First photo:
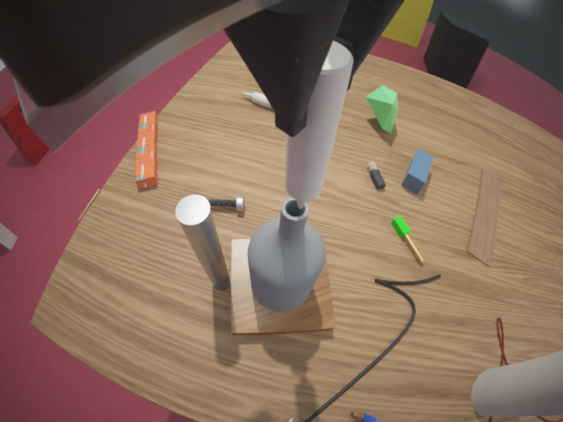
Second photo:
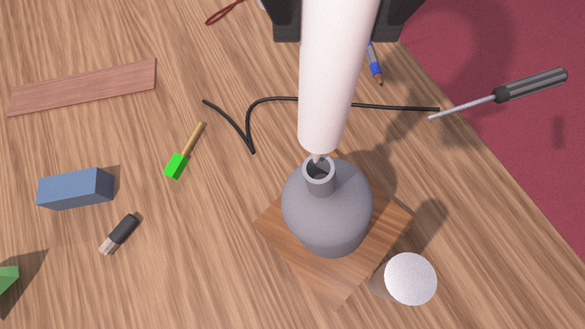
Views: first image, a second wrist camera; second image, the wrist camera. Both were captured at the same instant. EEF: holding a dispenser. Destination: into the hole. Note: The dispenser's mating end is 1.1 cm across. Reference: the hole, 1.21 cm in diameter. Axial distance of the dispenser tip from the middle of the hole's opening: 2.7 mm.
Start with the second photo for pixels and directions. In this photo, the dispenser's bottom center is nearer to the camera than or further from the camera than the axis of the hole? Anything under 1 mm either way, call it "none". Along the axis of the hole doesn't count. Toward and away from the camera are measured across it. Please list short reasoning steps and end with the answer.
The second photo: bottom at (315, 161), hole at (318, 167)
The first photo: bottom at (300, 207), hole at (295, 208)
Let g be the gap along the axis, d the offset away from the second photo's camera, and s the offset to the right in the second photo
s ≈ -0.6 mm
In the second photo it looks 3.6 mm out along the axis: 0.35 g + 0.94 d = 3.6
In the first photo it looks 1.2 mm out along the axis: 0.55 g - 0.28 d - 0.78 s = 1.2
Solving: g = 2.8 mm, d = 2.8 mm
Final answer: Further

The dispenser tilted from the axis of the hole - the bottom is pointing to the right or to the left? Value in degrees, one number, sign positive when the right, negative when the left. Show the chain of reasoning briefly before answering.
Bottom at (315, 161)
50 mm back along its center line: (324, 102)
If it were straight, that would be at (302, 109)
The difference has a component of 22.8 px to the right
At about 2.86 px/mm, that's 22.8 / 2.86 = 8.0 mm
Its upper end leans asin(8.0 / 50) = 9° that way, so its bottom points to the left
Final answer: -9

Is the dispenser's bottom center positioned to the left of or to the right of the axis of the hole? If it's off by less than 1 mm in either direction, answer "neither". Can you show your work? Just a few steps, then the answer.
Bottom at (315, 161), hole at (318, 167)
Gap along the axis ≈ 2.7 mm
Pushed straight in, it lands at (315, 163)
Its miss has a component of 1.1 px to the left
Scale that way ≈ 2.02 px/mm
Offset = 1.1 / 2.02 = 0.5 mm
Final answer: neither

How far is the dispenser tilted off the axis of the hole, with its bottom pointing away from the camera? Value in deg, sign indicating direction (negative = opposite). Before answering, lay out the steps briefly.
Bottom at (315, 161)
50 mm back along its center line: (324, 102)
If it were straight, that would be at (302, 109)
The difference has a component of 2.9 px further from the camera
At about 2.46 px/mm, that's 2.9 / 2.46 = 1.2 mm
Its upper end leans asin(1.2 / 50) = 1° that way, so its bottom points nearer to the camera
Final answer: -1
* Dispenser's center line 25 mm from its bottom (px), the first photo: (303, 186)
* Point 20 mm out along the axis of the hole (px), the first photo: (299, 187)
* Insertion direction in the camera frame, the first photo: [-0.06, 0.54, 0.84]
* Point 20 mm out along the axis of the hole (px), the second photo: (314, 152)
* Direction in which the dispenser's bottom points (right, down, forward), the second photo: [0.00, 0.41, 0.91]
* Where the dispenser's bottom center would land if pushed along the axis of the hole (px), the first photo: (299, 209)

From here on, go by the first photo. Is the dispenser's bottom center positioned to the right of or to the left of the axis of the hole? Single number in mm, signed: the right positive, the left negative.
+2.9

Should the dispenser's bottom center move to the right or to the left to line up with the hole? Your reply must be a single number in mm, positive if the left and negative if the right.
+2.9
